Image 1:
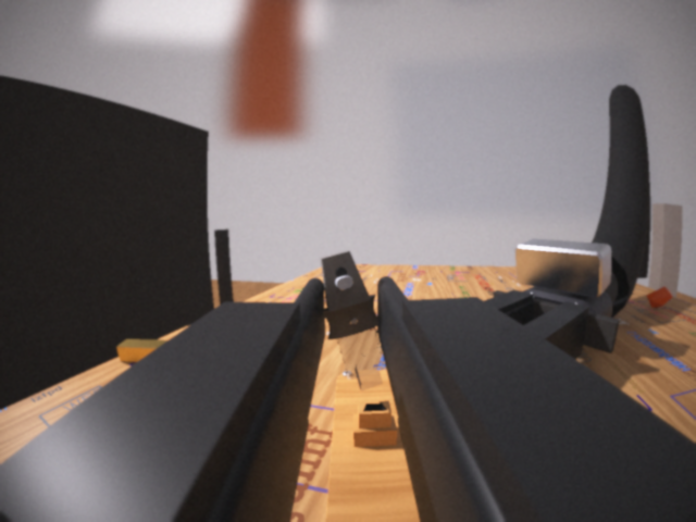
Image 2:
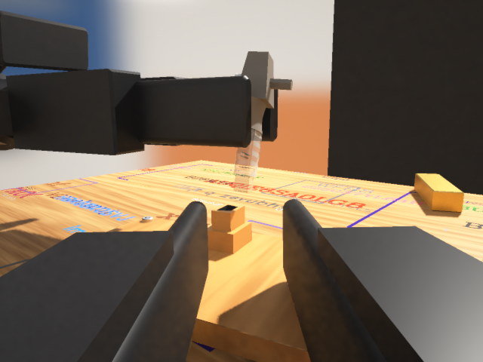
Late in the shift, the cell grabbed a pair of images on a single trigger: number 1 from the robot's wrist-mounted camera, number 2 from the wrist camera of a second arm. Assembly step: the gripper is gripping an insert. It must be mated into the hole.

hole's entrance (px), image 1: (374, 407)
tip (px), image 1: (370, 385)
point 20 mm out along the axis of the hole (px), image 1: (375, 358)
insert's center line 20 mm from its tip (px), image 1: (357, 336)
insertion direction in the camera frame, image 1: [0.02, 0.99, 0.13]
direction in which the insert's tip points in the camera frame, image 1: [0.26, 0.96, 0.08]
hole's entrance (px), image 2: (228, 208)
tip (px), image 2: (243, 191)
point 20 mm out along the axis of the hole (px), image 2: (227, 154)
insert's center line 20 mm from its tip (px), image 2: (250, 137)
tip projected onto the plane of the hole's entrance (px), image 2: (243, 208)
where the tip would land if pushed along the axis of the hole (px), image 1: (370, 399)

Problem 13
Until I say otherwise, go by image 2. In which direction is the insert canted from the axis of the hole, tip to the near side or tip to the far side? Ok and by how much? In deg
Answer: near side, 11 degrees

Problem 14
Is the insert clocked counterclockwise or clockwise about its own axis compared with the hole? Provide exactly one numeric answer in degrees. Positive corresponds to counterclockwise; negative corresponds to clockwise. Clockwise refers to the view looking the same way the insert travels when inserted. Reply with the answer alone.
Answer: 10

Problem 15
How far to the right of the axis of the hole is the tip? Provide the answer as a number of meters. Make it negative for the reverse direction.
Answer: 0.005

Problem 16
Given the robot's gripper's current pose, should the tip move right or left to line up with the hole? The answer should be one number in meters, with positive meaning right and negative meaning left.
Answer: -0.005

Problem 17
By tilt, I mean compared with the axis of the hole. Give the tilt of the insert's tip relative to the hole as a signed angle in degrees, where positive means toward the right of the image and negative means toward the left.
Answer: -8°

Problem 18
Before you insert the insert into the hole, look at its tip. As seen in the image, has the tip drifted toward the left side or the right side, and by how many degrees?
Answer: The left side, 8 degrees

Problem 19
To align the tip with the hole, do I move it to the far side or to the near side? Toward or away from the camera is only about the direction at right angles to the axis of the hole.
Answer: far side

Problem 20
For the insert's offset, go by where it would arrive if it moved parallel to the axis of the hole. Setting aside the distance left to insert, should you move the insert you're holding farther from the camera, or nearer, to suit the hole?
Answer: Farther

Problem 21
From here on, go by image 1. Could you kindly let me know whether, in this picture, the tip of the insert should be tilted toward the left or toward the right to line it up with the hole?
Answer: The tip should be tilted toward the left.

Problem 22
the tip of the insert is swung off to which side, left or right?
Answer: right
